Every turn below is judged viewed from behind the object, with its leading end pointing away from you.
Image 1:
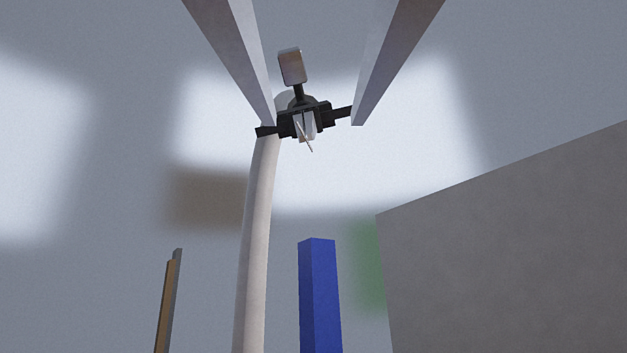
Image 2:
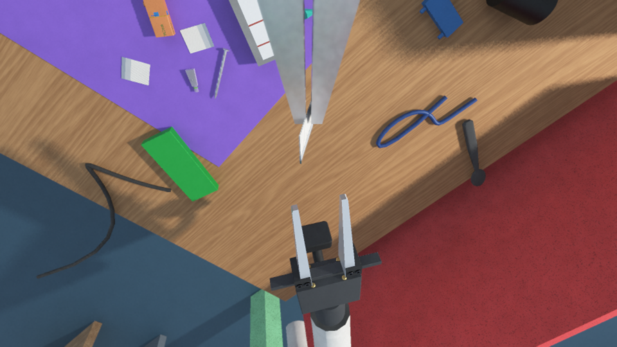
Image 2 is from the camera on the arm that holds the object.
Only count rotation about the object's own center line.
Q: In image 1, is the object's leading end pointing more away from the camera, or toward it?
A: toward
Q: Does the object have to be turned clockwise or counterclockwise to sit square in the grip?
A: counterclockwise
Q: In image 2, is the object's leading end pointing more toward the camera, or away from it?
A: away
